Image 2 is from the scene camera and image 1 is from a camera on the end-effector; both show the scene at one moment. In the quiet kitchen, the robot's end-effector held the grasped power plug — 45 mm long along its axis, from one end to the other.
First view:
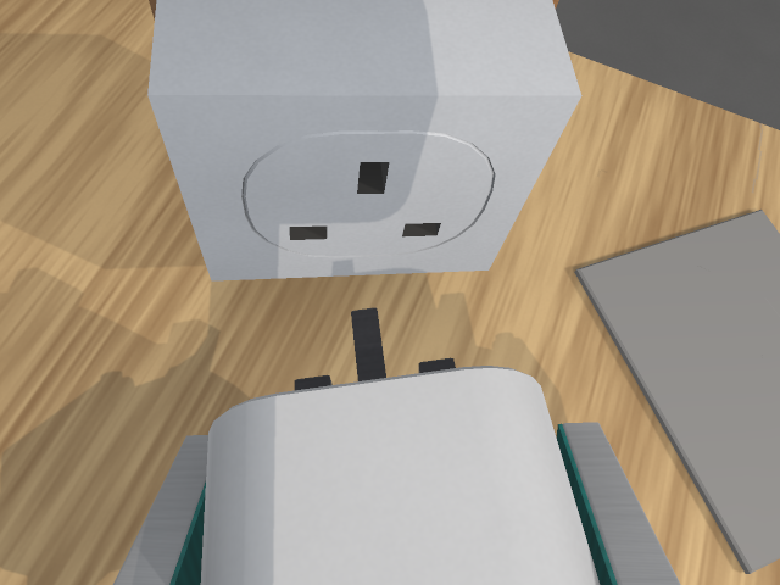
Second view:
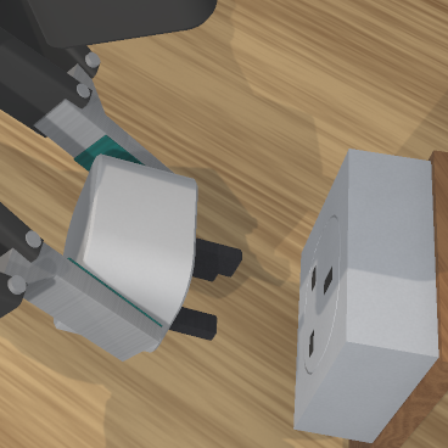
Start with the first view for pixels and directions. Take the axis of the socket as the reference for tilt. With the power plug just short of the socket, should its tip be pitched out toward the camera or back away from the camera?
Out toward the camera
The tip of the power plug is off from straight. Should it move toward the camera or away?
toward
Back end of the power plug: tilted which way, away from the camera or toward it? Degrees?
Toward the camera, 10°
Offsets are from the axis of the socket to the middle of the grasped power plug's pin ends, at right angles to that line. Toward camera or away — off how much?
3.1 mm away from the camera.
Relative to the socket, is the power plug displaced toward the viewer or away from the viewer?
Away from the viewer
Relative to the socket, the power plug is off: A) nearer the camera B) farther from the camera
B
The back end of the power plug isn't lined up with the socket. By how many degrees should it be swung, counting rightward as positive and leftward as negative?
-2°
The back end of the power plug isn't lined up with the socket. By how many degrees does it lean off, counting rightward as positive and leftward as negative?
+2°
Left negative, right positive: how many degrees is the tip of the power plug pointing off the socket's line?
-2°
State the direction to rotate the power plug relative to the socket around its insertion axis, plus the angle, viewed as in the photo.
clockwise, 8°
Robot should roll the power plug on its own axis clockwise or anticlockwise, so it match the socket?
clockwise
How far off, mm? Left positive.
2.2 mm
